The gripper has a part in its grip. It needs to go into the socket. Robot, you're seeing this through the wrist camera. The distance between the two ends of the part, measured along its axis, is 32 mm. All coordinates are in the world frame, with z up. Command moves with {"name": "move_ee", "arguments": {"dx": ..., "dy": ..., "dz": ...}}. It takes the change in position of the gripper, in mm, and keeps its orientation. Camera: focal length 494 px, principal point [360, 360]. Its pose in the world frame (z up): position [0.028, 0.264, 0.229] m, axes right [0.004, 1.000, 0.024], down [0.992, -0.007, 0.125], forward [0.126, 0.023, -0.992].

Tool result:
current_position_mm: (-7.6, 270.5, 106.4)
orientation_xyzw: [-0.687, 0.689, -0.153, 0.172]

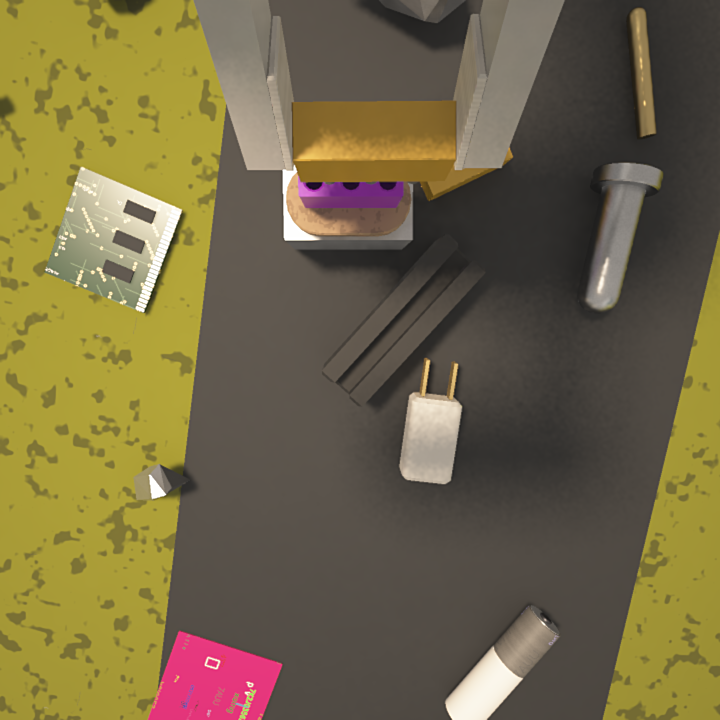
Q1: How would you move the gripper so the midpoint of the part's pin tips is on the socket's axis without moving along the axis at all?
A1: {"name": "move_ee", "arguments": {"dx": -2.8, "dy": -5.7, "dz": 0.0}}
